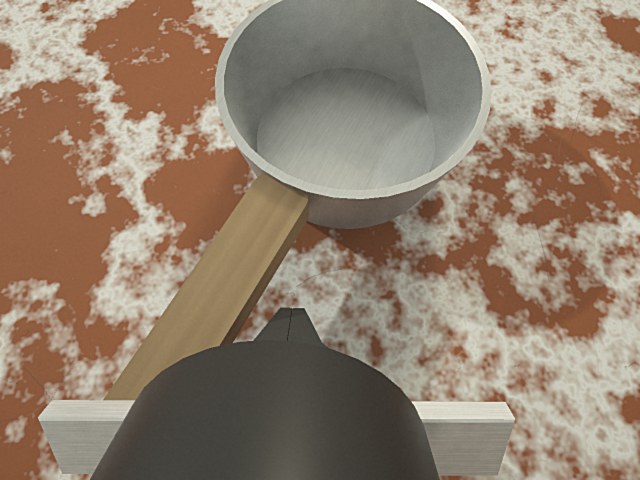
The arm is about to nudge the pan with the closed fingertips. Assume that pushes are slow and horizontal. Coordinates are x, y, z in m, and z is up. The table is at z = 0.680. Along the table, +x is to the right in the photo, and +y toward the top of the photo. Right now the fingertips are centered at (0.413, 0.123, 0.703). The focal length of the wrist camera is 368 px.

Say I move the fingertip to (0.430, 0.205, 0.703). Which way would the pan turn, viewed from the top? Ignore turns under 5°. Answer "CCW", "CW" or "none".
none
